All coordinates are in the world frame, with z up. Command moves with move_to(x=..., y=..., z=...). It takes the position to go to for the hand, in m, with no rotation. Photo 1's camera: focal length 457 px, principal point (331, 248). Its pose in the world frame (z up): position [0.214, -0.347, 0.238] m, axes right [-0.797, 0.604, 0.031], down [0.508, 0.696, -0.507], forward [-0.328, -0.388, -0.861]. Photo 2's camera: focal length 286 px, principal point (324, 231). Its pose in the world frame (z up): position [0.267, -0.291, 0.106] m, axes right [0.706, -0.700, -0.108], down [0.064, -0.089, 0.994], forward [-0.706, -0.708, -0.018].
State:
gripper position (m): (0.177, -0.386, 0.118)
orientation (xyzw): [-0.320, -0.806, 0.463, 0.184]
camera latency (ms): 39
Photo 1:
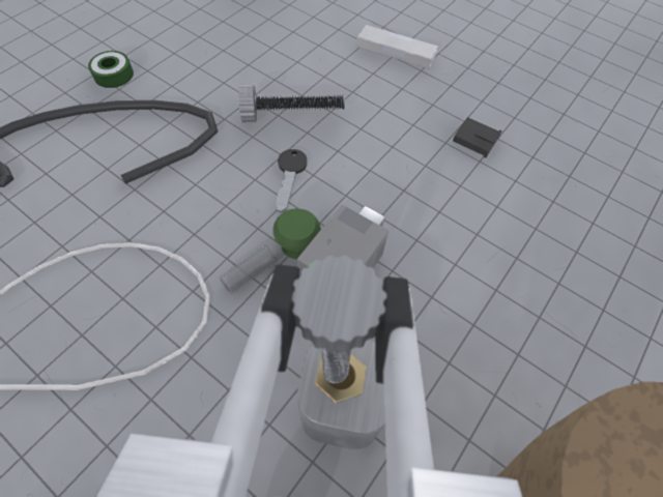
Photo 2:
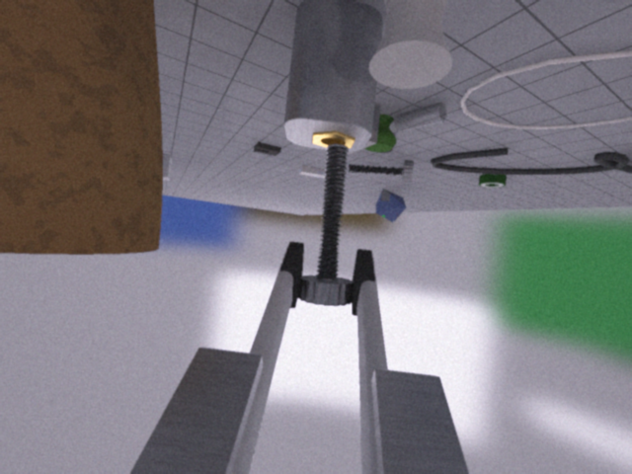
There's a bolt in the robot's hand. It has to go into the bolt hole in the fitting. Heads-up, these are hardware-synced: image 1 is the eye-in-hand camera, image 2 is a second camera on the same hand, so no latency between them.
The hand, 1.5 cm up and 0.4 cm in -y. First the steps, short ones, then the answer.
Now at (0.177, -0.386, 0.118)
Move by (0.000, -0.004, 0.015)
x: 0.177 + 0.000 = 0.177
y: -0.386 - 0.004 = -0.390
z: 0.118 + 0.015 = 0.133
Answer: move_to(x=0.177, y=-0.390, z=0.133)
